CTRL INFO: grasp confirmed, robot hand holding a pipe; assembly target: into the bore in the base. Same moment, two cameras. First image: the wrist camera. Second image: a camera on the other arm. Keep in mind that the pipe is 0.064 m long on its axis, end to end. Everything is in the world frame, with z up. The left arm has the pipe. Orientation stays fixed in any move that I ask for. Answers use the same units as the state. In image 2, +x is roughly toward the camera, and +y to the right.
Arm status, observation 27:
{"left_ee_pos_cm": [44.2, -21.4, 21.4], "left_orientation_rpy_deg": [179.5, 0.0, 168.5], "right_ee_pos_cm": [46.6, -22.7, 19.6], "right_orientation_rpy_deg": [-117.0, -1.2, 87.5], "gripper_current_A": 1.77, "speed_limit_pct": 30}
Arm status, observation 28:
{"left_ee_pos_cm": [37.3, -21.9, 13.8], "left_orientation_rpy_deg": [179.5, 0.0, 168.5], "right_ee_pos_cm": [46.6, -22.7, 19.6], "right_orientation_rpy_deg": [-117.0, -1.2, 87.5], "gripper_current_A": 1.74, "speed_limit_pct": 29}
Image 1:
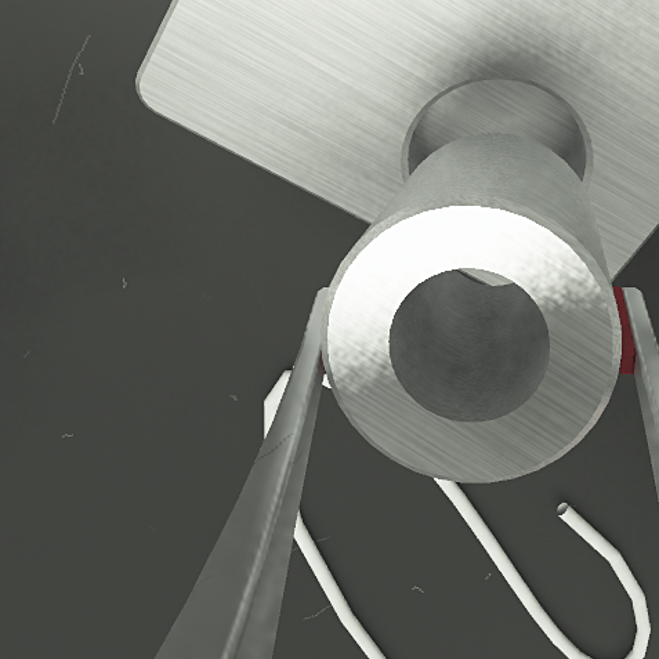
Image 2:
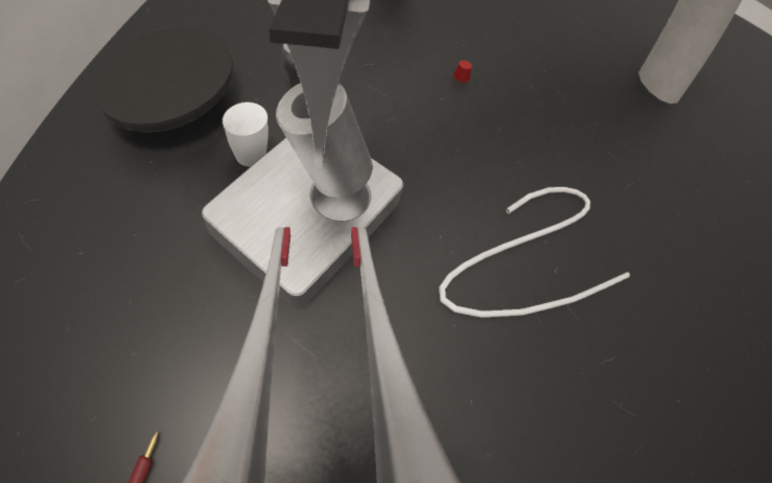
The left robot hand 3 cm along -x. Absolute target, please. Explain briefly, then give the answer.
Now at [37.3, -21.9, 13.8]
Move by [-3.0, 0.0, 0.0]
x: 37.3 - 3.0 = 34.3
y: -21.9 + 0.0 = -21.9
z: 13.8 + 0.0 = 13.8
Answer: [34.3, -21.9, 13.8]

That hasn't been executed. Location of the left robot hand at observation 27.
[44.2, -21.4, 21.4]

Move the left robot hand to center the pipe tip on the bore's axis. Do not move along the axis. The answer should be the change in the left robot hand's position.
[-0.1, 0.1, 0.0]
